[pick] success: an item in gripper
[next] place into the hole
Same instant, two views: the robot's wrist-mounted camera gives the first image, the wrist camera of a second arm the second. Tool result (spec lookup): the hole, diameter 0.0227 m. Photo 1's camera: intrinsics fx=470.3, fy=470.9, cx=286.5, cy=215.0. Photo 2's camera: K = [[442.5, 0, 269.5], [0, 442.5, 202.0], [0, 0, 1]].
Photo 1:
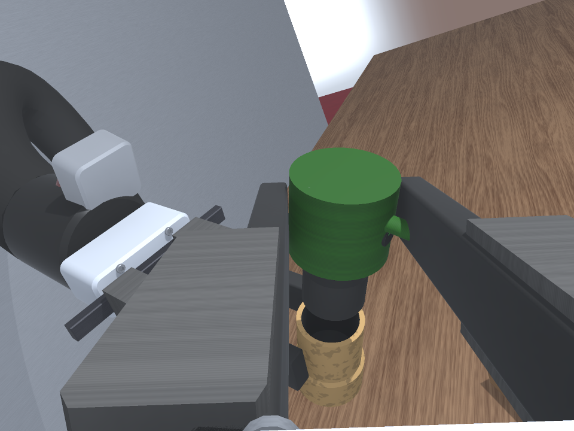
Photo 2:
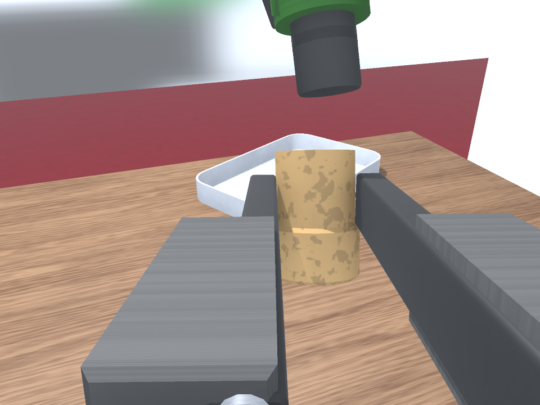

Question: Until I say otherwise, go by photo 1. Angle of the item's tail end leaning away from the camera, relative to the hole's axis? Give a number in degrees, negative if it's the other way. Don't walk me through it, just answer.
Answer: 5
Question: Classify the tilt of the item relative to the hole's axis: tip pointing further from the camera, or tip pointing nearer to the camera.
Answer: Nearer
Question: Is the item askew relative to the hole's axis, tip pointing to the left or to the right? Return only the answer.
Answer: Left
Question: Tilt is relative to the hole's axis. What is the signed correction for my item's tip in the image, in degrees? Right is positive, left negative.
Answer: 3°
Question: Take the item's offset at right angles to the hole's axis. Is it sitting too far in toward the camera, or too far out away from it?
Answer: Too far in toward the camera
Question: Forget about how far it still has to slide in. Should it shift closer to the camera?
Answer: No
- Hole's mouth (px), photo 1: (330, 317)
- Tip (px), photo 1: (332, 298)
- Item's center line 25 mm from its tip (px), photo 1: (338, 242)
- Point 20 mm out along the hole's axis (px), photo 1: (331, 283)
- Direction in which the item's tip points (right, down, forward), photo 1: [-0.01, 0.82, 0.58]
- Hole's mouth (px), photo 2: (314, 151)
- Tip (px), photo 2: (329, 91)
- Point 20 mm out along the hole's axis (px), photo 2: (314, 90)
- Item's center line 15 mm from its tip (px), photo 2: (324, 47)
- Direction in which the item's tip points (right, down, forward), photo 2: [0.12, 0.99, 0.09]
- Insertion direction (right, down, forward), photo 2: [0.01, 1.00, 0.08]
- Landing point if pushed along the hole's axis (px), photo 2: (329, 151)
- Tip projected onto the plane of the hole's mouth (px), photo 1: (331, 332)
